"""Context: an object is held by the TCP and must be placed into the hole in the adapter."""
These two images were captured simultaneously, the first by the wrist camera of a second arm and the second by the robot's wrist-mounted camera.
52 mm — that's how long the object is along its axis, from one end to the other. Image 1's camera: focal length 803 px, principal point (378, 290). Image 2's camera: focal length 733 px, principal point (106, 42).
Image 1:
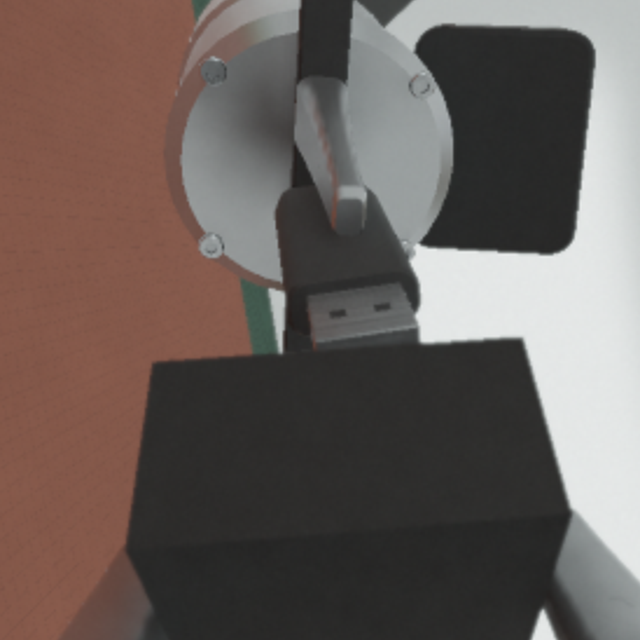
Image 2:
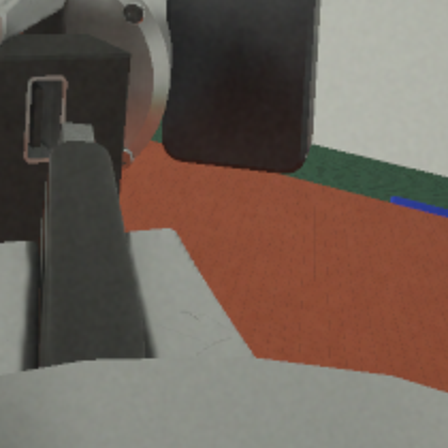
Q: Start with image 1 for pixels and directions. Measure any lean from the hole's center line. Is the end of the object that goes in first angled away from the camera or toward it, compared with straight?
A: toward

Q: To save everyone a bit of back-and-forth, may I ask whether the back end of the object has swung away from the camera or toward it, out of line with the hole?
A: Away

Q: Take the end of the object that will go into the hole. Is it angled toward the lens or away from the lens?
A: Toward the lens

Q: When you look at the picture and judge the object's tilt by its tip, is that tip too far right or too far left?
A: The tip is too far right.

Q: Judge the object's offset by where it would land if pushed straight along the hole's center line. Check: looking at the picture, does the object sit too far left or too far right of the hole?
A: Too far left
